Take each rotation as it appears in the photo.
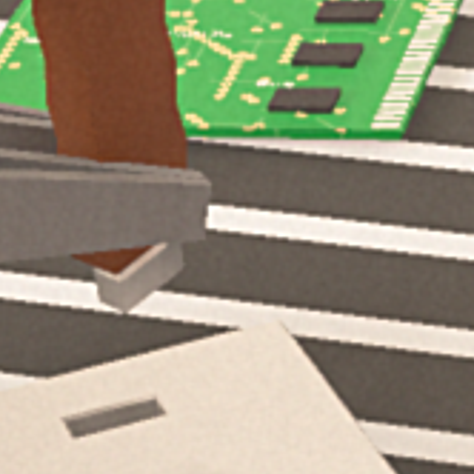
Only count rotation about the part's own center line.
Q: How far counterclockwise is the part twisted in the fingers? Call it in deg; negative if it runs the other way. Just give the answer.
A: 31.3
